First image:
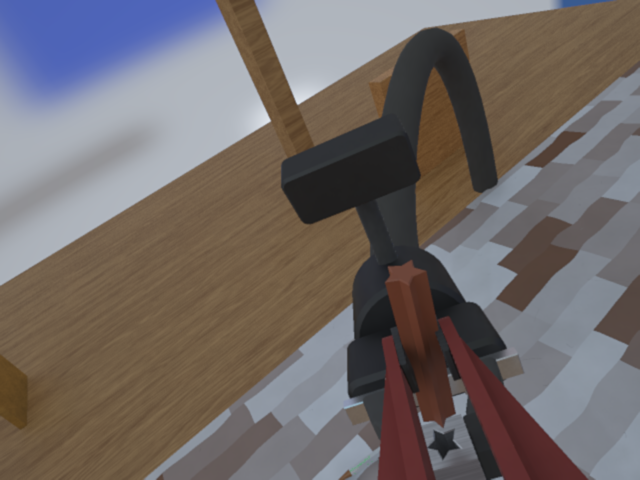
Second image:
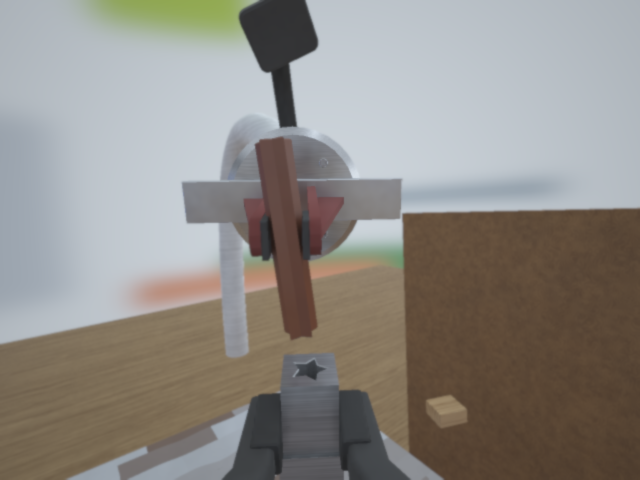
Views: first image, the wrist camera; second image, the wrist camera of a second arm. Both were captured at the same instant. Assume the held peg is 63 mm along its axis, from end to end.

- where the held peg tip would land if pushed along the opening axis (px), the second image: (302, 370)
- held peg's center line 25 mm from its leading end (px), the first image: (426, 365)
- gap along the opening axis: 14.1 mm
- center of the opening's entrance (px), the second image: (309, 368)
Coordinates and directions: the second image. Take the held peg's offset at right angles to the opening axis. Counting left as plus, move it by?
-2.3 mm
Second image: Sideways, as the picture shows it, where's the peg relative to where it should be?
Too far left
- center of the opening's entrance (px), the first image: (443, 442)
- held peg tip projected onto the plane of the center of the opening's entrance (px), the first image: (448, 438)
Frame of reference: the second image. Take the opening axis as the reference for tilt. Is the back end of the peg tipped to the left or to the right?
left
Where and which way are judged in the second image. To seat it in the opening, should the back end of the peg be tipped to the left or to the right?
right
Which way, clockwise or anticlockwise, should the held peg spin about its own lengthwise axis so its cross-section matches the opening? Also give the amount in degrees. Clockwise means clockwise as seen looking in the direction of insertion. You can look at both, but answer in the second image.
20 degrees clockwise
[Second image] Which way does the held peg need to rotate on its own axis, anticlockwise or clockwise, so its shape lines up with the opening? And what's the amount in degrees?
20 degrees clockwise
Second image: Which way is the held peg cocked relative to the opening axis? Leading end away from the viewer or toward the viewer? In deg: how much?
3 degrees toward
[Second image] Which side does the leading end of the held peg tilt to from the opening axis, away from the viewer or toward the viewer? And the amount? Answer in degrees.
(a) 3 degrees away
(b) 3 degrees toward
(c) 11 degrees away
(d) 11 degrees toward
b
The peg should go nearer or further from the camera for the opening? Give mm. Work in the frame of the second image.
Further, 0.6 mm.
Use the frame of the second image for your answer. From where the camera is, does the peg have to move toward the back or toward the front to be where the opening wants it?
back
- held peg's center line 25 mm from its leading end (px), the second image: (290, 261)
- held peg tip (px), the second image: (301, 333)
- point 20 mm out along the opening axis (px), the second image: (308, 315)
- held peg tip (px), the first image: (438, 414)
